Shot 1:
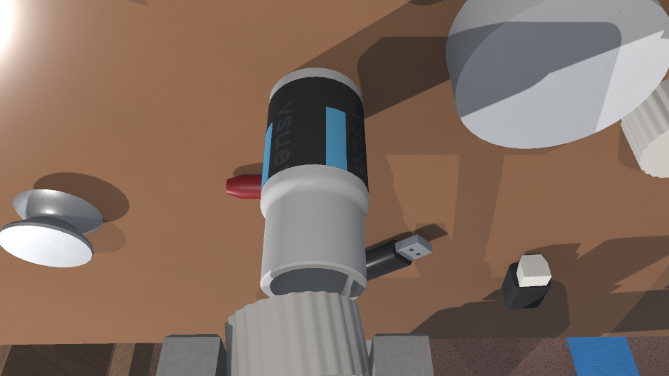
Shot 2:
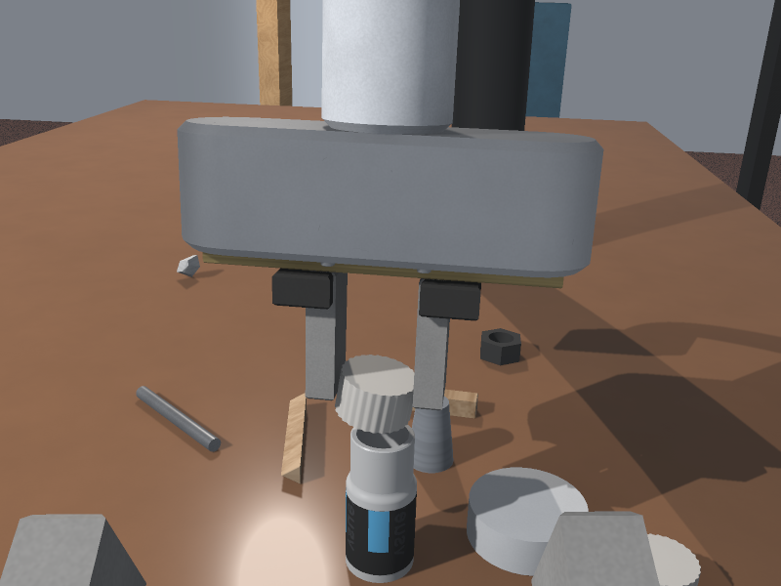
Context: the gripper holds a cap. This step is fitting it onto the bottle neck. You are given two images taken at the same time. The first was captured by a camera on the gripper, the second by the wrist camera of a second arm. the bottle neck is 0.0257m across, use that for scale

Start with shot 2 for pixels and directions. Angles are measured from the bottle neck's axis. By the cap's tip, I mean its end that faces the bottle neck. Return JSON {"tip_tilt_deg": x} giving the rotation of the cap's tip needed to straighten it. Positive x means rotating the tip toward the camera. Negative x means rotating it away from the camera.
{"tip_tilt_deg": 2}
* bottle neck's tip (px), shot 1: [313, 287]
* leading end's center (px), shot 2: [372, 410]
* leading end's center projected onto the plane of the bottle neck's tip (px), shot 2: [372, 429]
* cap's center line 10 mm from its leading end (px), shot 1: [298, 364]
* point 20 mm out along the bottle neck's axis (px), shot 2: [384, 389]

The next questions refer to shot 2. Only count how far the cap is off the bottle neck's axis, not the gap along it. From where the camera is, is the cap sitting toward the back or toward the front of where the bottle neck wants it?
back
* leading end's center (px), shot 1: [292, 319]
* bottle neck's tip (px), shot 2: [382, 433]
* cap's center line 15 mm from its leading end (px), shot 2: [379, 378]
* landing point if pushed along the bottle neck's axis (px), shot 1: [294, 284]
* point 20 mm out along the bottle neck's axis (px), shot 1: [312, 373]
